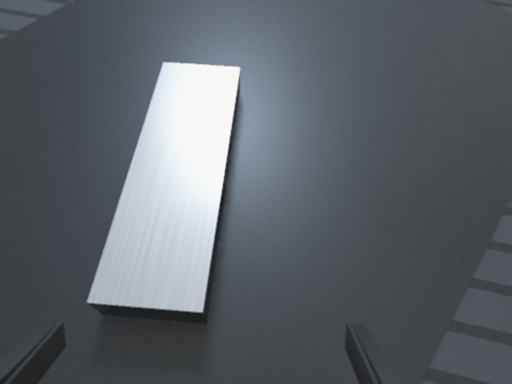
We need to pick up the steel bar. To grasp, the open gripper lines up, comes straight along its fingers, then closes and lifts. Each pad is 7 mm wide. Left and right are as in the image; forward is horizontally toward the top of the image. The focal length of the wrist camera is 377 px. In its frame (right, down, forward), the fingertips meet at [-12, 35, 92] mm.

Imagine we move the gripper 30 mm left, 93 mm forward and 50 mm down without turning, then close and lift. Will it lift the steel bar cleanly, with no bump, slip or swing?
Yes

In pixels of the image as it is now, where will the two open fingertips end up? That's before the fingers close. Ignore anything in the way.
[97, 155] and [237, 157]

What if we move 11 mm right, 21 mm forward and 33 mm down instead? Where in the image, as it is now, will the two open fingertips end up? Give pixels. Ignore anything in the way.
[154, 291] and [348, 292]

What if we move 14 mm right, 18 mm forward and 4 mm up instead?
[133, 258] and [394, 260]

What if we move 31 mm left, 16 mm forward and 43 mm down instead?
[40, 314] and [229, 315]
